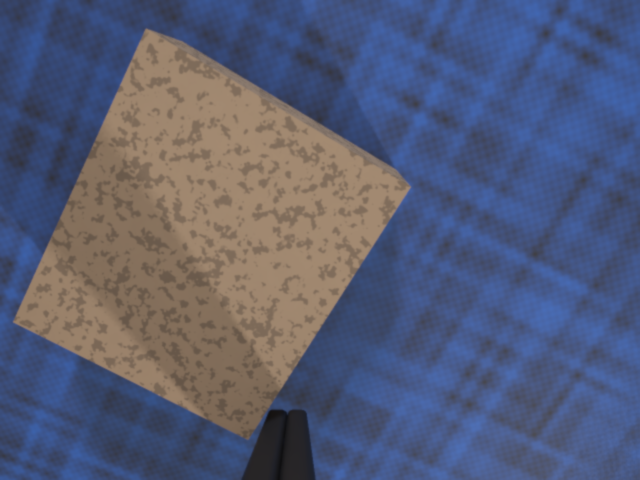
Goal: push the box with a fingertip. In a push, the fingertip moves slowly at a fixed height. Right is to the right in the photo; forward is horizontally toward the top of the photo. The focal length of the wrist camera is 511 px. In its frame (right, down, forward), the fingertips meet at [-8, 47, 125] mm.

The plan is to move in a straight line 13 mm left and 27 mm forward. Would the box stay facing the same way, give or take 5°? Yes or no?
No
